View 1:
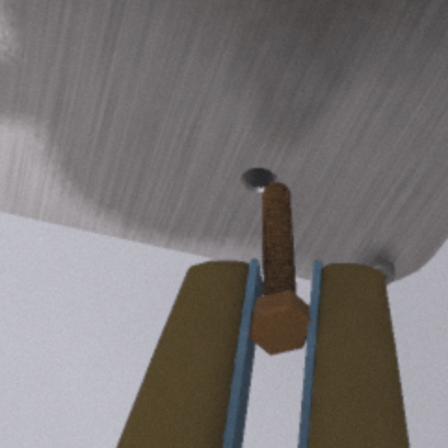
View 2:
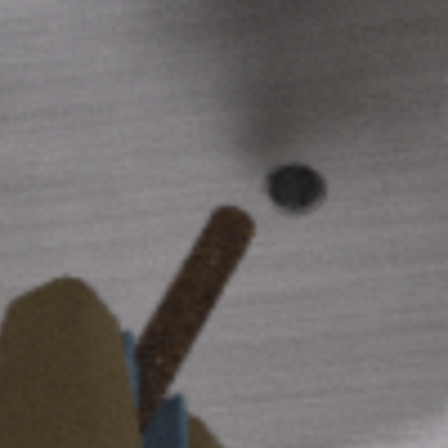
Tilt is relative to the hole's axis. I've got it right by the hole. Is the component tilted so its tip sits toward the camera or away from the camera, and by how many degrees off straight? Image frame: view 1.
Tip away from the camera, 19.9°

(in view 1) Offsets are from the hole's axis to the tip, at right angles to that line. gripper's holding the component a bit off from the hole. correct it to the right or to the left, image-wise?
to the left

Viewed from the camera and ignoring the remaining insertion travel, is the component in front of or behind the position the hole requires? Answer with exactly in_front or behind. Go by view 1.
in_front

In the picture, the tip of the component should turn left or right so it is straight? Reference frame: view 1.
right

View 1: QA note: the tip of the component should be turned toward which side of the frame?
Right
